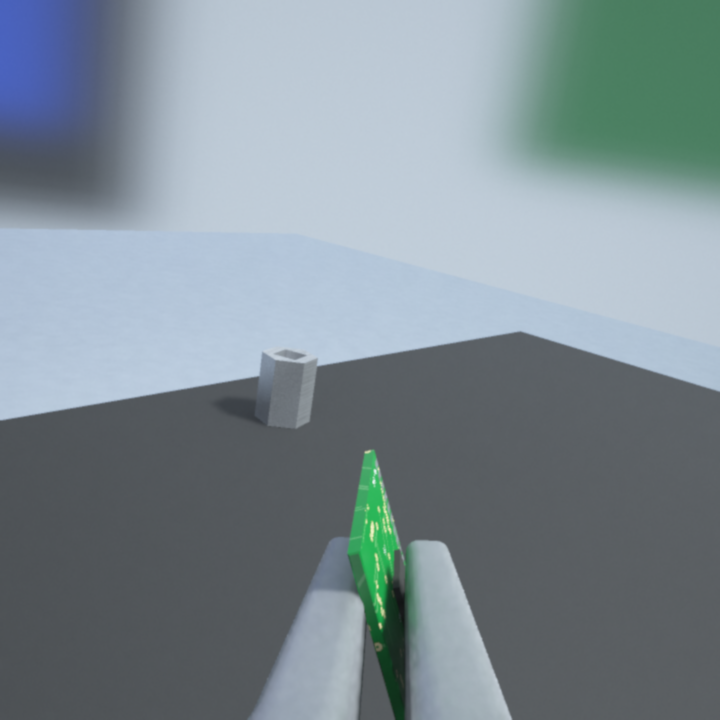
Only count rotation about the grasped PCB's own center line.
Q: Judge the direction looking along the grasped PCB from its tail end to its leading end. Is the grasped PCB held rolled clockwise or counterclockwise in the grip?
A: Counterclockwise
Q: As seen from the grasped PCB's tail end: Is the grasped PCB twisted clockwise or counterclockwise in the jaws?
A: Counterclockwise
